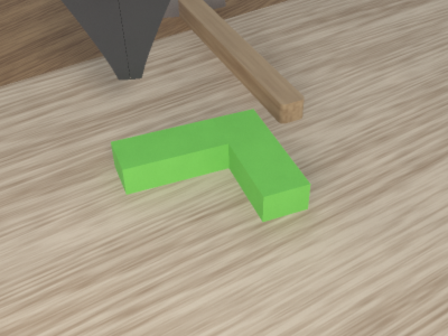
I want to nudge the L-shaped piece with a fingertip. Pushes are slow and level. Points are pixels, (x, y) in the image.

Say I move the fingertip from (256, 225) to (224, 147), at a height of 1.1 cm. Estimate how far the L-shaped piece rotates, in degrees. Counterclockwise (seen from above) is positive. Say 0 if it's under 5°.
23
